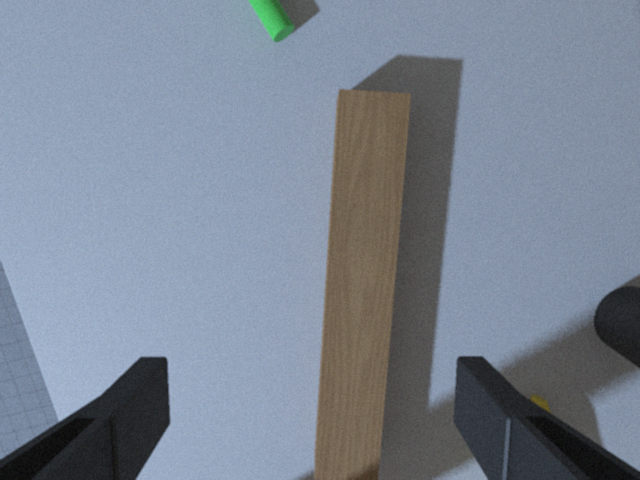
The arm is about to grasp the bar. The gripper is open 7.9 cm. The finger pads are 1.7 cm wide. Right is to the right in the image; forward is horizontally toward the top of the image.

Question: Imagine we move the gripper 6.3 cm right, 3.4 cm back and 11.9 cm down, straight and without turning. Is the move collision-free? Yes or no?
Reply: Yes

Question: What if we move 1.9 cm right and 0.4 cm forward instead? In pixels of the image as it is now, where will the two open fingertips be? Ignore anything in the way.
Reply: (237, 377) and (522, 376)

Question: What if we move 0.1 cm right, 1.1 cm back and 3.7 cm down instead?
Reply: (211, 368) and (421, 367)

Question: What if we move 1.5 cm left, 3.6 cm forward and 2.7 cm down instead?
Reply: (149, 248) and (386, 249)

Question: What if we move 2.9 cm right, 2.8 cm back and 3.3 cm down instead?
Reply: (284, 416) and (495, 415)
